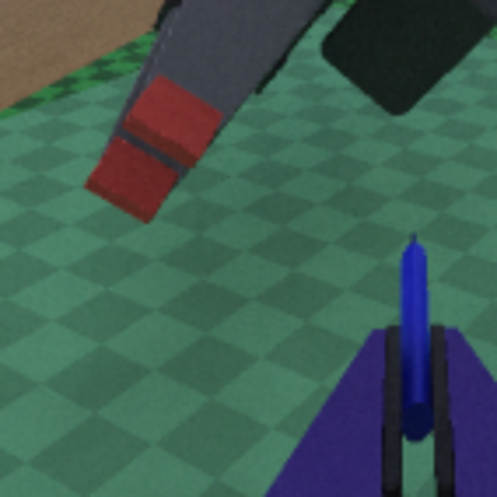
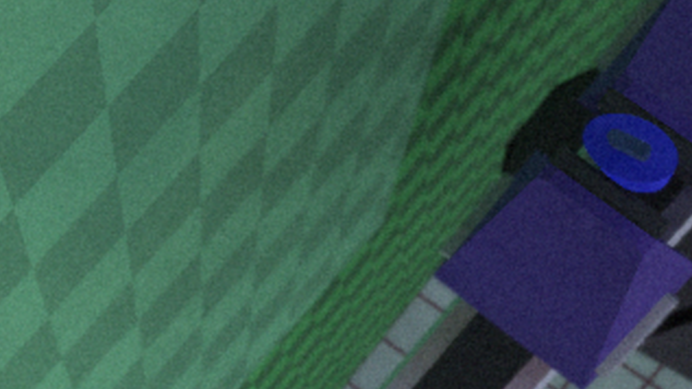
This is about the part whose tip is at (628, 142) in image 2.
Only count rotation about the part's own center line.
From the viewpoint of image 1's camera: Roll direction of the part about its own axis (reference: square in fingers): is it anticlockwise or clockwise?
clockwise
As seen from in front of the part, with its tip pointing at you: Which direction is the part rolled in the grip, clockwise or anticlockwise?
anticlockwise
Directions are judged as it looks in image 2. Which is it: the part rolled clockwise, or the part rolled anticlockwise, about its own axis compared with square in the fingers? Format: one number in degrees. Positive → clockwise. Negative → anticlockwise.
-8
